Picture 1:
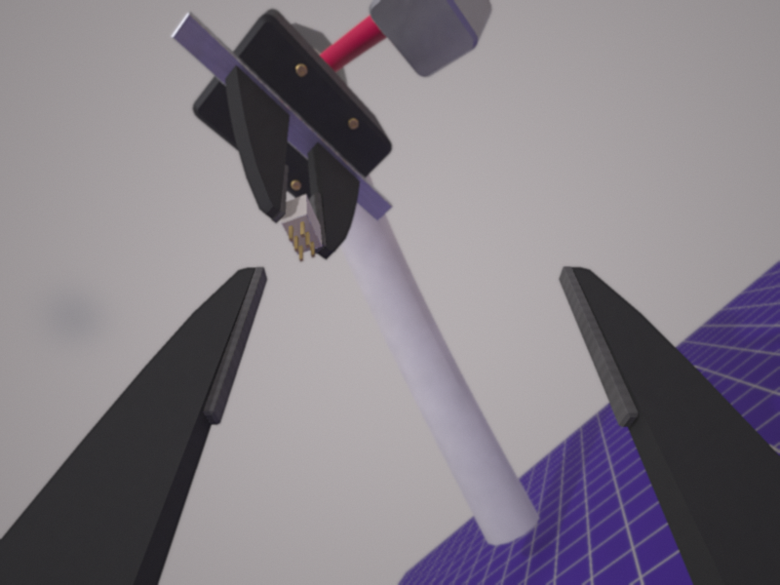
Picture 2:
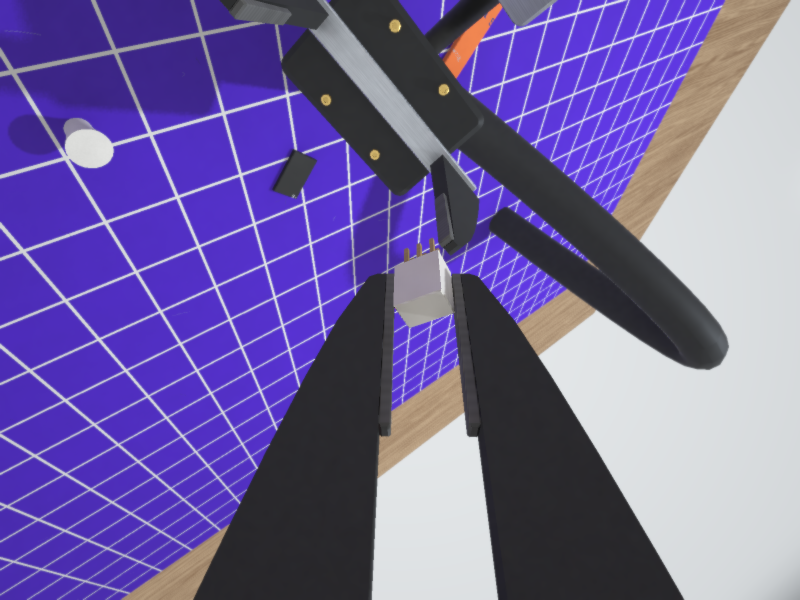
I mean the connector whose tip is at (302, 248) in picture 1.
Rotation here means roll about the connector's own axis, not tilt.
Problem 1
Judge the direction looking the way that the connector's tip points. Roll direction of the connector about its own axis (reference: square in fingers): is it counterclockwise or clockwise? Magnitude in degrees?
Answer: counterclockwise, 26°
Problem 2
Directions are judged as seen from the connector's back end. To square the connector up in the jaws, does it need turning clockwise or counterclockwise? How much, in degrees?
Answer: clockwise, 26°
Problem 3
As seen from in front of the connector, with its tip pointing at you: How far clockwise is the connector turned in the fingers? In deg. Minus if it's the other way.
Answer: 26
